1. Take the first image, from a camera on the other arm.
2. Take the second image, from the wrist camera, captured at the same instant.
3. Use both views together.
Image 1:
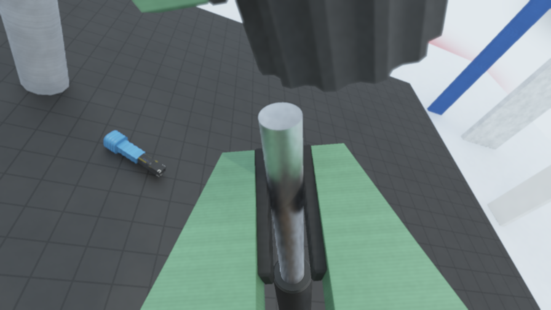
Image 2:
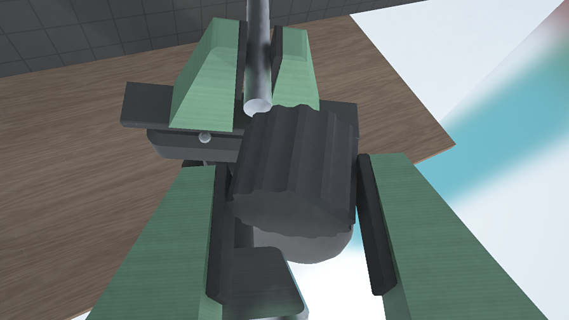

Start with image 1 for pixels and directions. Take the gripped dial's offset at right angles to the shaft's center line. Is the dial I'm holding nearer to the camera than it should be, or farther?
It's farther than it should be.
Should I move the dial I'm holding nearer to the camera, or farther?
I should move it nearer.
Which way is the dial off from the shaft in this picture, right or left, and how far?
Right, 9.5 mm
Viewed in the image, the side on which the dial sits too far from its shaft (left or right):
Right
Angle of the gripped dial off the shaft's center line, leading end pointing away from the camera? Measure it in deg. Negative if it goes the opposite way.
5
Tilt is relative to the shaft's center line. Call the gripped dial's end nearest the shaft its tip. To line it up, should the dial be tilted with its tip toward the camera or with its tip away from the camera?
Tilt it 5° with its tip toward the camera.
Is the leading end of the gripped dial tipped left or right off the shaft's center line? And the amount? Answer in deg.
10° right
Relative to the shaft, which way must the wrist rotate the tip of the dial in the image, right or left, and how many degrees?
Left, 10 degrees
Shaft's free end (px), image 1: [280, 115]
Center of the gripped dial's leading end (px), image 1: [340, 32]
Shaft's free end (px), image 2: [257, 108]
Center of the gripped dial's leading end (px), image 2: [300, 141]
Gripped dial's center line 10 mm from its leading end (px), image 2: [295, 177]
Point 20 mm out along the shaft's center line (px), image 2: [257, 174]
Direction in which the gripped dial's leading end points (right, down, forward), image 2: [0.15, -0.86, 0.50]
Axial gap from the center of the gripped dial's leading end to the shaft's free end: 12.1 mm
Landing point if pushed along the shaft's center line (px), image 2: [297, 103]
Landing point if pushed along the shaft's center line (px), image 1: [335, 99]
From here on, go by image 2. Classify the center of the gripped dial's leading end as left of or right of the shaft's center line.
Right
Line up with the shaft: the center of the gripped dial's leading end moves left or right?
Left
